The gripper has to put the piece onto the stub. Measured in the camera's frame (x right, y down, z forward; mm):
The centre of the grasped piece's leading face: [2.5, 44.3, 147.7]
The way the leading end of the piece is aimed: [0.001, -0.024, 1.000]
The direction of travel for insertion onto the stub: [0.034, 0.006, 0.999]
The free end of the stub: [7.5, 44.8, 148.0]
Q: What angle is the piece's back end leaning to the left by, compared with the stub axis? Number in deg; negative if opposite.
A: -2
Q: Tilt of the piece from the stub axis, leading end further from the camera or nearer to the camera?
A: nearer
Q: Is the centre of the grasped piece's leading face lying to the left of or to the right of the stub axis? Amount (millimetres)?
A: left, 5 mm
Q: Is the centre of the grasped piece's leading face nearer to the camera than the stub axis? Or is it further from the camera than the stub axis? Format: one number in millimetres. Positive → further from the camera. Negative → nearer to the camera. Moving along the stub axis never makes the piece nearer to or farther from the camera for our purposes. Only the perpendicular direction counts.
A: 0
